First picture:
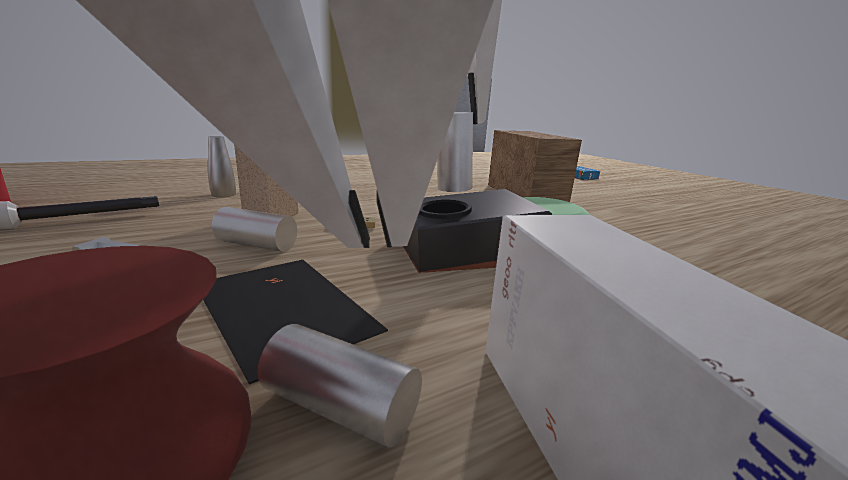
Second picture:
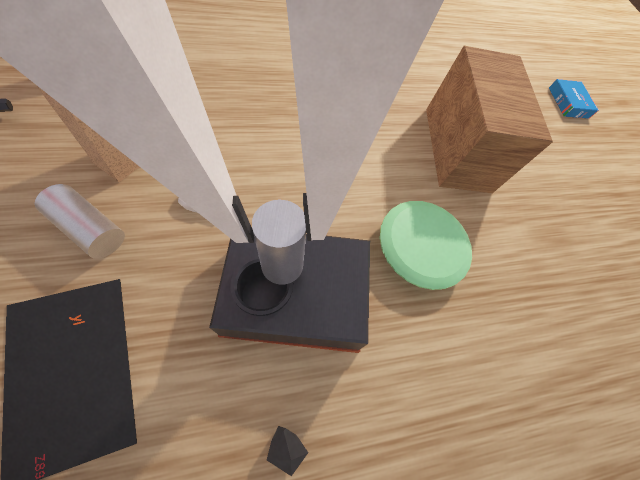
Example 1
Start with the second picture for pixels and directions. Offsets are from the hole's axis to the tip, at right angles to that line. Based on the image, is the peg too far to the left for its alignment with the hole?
No

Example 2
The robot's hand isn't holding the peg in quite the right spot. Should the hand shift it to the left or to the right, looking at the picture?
It should shift it to the left.

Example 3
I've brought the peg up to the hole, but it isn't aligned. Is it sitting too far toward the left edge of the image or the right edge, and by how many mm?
The right edge, 11.9 mm

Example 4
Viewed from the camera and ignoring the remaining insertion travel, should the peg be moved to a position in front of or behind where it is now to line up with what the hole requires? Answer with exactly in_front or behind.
in_front

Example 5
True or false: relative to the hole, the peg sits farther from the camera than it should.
True

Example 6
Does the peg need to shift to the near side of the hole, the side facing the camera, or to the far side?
near
